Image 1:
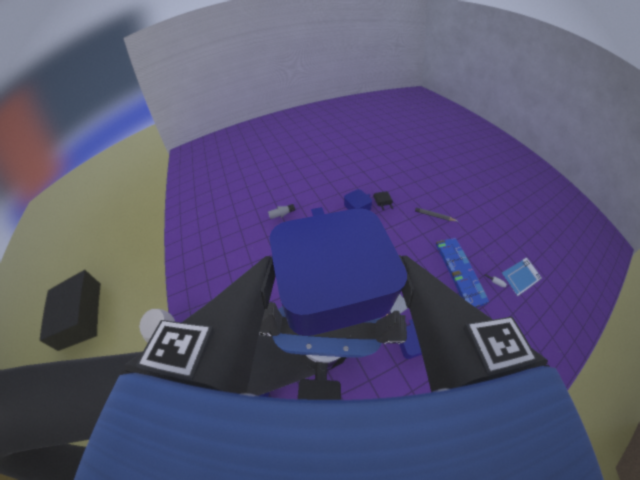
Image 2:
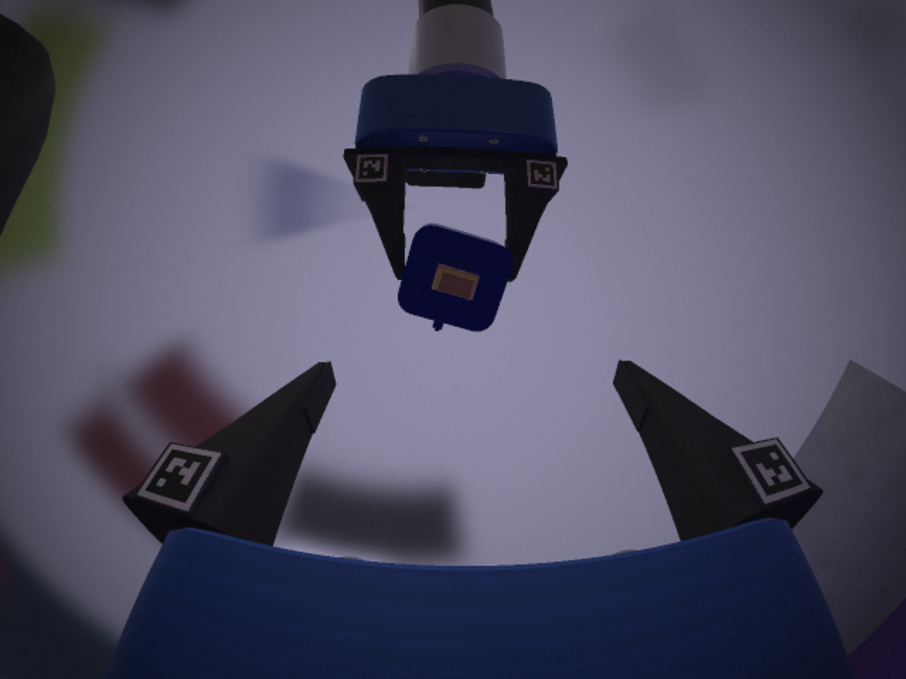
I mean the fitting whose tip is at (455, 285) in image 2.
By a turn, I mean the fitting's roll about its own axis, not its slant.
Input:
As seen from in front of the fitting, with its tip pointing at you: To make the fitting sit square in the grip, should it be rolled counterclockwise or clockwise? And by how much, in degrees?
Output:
counterclockwise, 15°
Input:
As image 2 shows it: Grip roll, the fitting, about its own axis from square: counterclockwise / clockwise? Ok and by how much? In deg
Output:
clockwise, 15°
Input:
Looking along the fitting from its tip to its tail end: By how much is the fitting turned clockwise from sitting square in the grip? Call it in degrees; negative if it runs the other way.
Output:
15
